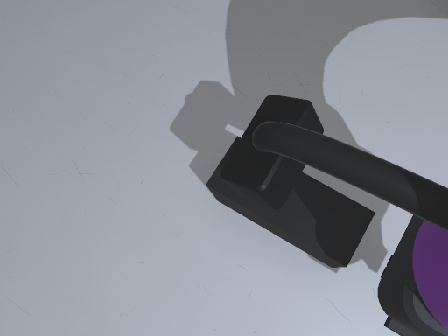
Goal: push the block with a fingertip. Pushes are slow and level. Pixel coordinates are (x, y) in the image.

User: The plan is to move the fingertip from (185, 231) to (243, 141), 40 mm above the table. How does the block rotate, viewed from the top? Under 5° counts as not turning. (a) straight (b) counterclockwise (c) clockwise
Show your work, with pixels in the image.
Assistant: In the image, it goes mostly up.
The center of mass is at (287, 206).
The push's line passes left of the center of mass.
Pushing up, left of the center of mass, turns it clockwise.
Answer: c
